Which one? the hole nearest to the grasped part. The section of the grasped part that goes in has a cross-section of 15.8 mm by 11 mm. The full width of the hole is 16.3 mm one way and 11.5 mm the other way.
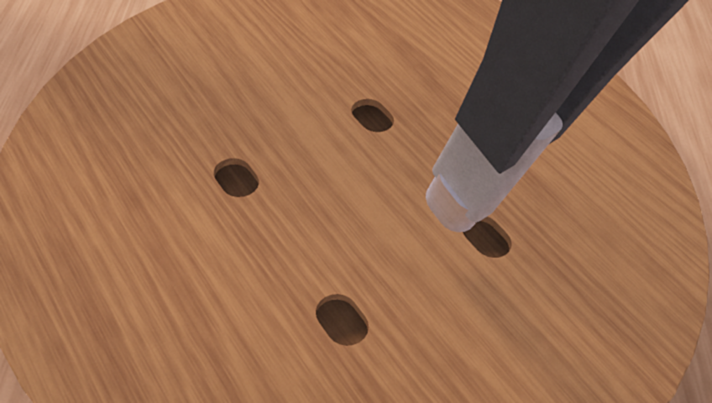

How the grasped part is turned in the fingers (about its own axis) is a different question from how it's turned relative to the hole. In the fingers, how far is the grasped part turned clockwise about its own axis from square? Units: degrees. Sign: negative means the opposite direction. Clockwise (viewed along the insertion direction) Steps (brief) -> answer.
Across its leading end, its midline runs from (433, 185) to (467, 229)
Square in the fingers, that would run from (433, 185) to (467, 229)
So it's rolled about 0°
Answer: 0
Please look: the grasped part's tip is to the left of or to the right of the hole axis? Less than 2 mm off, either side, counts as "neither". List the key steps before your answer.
Leading end at (450, 207), hole at (486, 235)
Gap along the axis ≈ 20.1 mm
Pushed straight in, it lands at (439, 249)
Its miss has a component of 41.3 px left
Scale that way ≈ 3.47 px/mm
Offset = 41.3 / 3.47 = 11.9 mm
Answer: Left
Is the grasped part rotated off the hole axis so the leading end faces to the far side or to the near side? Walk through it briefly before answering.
If it were straight, the grasped part would be seen about 39° from end-on
It's seen about 31° from end-on
Its tail end leans 39 - 31 = 8° to the near side, so its leading end points to the far side
Answer: Far side
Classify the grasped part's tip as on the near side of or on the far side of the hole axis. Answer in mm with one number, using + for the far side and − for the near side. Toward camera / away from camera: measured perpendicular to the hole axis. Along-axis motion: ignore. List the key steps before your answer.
Leading end at (450, 207), hole at (486, 235)
Gap along the axis ≈ 20.1 mm
Pushed straight in, it lands at (439, 249)
Its miss has a component of 27.3 px to the near side
Scale that way ≈ 2.75 px/mm
Offset = 27.3 / 2.75 = 9.9 mm
Answer: -9.9
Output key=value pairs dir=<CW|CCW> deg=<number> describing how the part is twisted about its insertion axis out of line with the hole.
dir=CCW deg=2
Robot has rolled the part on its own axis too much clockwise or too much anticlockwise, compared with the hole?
anticlockwise
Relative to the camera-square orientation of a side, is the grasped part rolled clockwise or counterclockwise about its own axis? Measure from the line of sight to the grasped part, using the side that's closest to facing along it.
Clockwise
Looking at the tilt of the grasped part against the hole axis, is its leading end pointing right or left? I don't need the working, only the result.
Left
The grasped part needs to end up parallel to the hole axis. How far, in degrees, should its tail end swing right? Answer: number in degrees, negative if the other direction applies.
-10
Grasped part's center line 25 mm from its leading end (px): (481, 161)
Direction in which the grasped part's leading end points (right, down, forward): [-0.17, 0.43, 0.89]
